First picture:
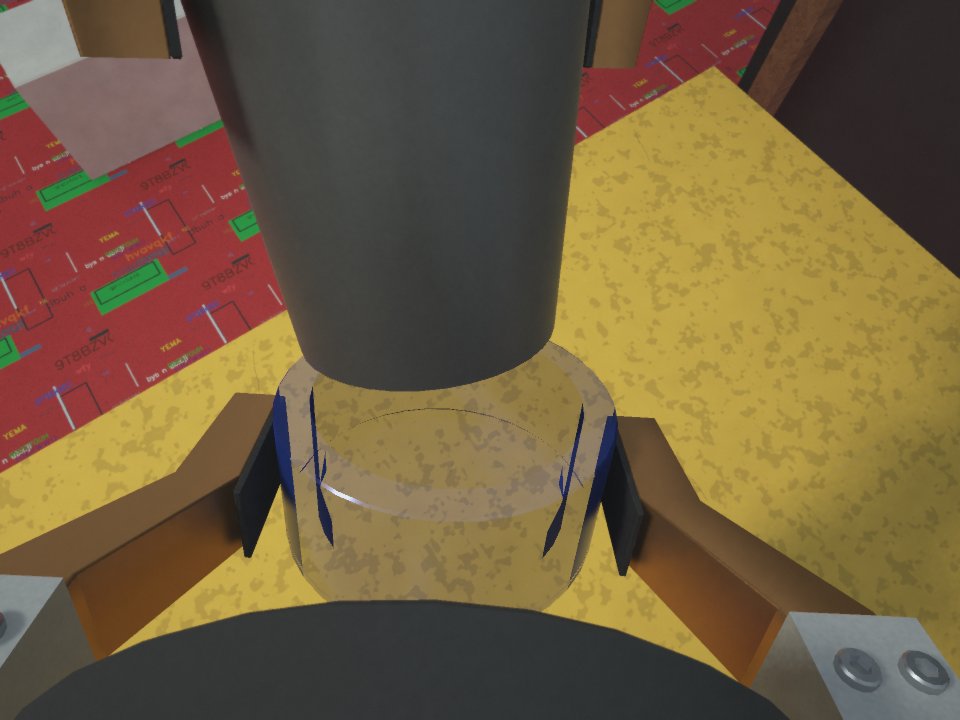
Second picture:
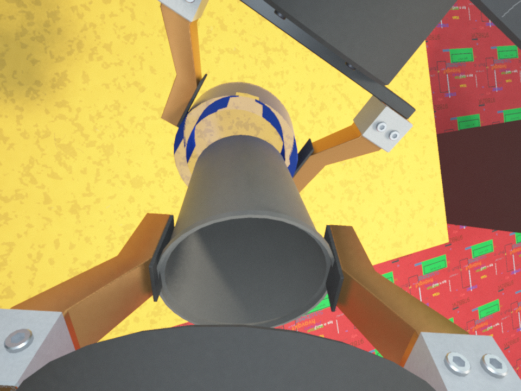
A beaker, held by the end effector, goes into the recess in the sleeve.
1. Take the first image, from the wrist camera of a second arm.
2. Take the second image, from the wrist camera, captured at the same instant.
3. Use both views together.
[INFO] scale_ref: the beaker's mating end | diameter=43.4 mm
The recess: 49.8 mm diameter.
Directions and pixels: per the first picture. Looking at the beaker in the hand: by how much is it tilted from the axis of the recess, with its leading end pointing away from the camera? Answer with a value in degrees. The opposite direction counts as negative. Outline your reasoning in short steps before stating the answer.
If it were straight, the beaker would be seen about 61° from end-on
It's seen about 64° from end-on
Its tail end leans 64 - 61 = 3° away from the camera, so its leading end points towards the camera
Answer: -3
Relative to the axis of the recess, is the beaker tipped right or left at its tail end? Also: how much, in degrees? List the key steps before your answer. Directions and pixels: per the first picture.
Leading end at [428, 323]
30 mm back along its center line: [408, 143]
If it were straight, that would be at [435, 145]
The difference has a component of 27.3 px left
At about 6.78 px/mm, that's 27.3 / 6.78 = 4.0 mm
Its tail end leans asin(4.0 / 30) = 8° that way, so its leading end points right
Answer: left, 8°
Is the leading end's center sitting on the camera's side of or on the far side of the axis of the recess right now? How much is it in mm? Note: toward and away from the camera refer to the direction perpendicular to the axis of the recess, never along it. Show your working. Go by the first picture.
The first picture: leading end at [428, 323], recess at [449, 393]
The second picture: leading end at [240, 176], recess at [235, 158]
Let g be the gap along the axis, d the offset away from the first picture's camera, and s the offset to the right in the first picture
s ≈ -4.3 mm
In the first picture it looks 11.9 mm out along the axis: 0.82 g + 0.57 d + 0.01 s = 11.9
In the second picture it looks 8.0 mm out along the axis: 0.43 g + 0.85 d - 0.3 s = 8.0
Solving: g = 14.0 mm, d = 0.8 mm
Answer: far side, 0.8 mm
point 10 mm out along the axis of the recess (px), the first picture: [452, 347]
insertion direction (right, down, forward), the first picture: [-0.08, 0.85, 0.53]
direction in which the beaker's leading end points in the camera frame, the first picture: [0.06, 0.87, 0.49]
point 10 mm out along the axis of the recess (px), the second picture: [234, 167]
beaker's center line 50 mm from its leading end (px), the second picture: [245, 256]
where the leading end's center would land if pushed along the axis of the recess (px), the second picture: [242, 163]
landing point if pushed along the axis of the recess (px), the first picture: [425, 390]
